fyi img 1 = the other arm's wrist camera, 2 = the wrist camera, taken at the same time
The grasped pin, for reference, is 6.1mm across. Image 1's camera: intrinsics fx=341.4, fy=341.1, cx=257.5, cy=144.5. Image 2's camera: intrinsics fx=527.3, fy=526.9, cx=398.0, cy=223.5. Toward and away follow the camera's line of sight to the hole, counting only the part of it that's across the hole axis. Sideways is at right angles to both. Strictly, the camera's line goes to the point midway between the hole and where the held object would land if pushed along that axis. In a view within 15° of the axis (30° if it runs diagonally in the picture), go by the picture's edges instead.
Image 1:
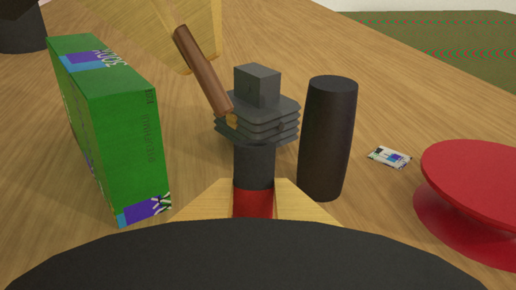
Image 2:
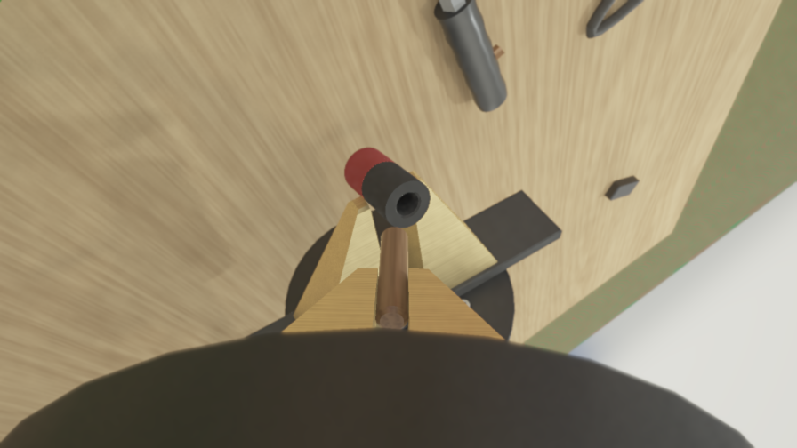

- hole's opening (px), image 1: [254, 143]
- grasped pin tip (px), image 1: [226, 114]
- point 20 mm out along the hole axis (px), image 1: [257, 77]
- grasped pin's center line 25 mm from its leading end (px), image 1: [187, 39]
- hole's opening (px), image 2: [408, 204]
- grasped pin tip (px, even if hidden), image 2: [394, 236]
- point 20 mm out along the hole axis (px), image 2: [454, 243]
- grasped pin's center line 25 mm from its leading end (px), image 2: [392, 307]
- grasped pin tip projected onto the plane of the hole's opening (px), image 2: [376, 219]
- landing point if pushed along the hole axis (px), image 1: [226, 142]
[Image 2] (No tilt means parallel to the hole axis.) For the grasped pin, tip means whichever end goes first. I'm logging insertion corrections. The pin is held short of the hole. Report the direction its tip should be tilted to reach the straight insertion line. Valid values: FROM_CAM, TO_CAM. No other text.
TO_CAM
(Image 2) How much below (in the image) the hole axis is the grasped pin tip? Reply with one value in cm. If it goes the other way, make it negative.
0.8
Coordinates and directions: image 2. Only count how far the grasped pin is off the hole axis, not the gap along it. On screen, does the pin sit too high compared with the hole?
No
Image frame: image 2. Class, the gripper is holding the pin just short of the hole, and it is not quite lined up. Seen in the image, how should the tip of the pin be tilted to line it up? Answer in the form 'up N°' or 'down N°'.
down 23°
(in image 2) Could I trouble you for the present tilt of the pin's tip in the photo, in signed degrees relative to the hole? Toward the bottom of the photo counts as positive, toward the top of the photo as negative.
-23°
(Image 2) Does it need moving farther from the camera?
Yes.
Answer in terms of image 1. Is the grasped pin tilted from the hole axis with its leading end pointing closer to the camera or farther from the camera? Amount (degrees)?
closer, 9°
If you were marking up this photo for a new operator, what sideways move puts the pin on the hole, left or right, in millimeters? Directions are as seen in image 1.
Right, 9 mm
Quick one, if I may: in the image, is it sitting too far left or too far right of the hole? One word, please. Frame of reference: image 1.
left
